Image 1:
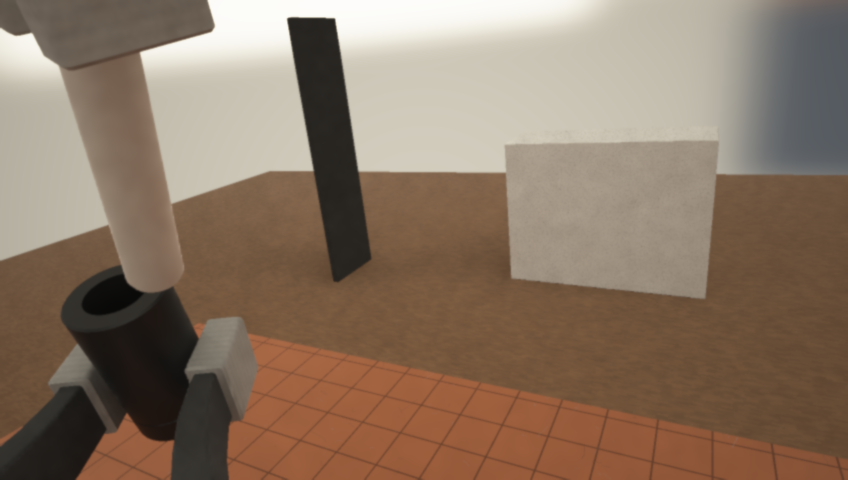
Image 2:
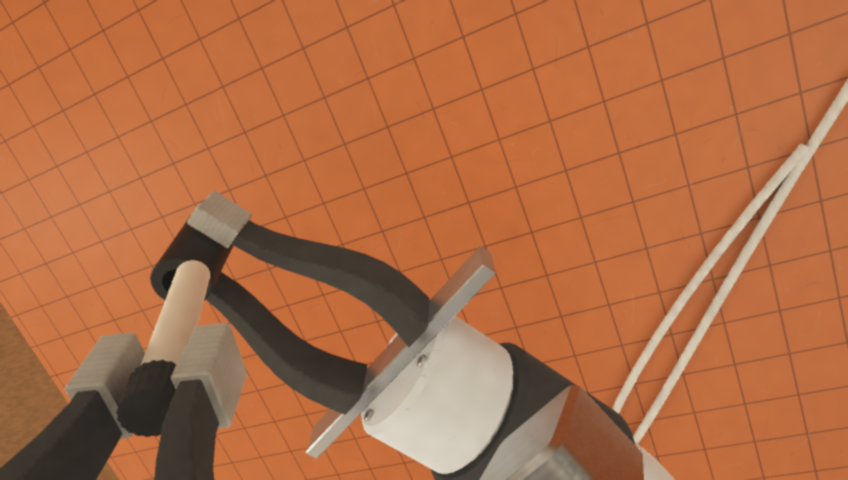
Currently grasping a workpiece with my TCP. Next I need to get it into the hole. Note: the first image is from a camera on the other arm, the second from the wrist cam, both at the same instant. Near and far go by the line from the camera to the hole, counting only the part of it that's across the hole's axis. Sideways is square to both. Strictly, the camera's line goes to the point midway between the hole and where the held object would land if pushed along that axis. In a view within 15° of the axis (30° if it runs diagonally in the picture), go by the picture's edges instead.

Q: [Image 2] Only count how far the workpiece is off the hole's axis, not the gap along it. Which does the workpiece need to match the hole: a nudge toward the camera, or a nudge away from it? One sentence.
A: It needs a nudge away from the camera.

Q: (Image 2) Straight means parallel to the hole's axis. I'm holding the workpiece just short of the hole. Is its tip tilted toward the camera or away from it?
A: Away from the camera.

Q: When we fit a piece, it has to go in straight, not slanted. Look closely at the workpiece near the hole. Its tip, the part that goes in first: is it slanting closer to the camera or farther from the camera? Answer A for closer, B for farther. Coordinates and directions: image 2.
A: B

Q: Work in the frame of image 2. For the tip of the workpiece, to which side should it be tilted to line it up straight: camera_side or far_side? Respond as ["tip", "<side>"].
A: ["tip", "camera_side"]

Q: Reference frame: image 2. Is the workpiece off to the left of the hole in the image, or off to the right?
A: It's off to the right.

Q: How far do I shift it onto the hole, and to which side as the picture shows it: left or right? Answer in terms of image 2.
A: 1.7 mm to the left

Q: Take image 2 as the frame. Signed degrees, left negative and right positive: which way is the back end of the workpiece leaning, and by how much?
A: +5°

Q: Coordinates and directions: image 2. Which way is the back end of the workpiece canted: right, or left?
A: It's canted right.
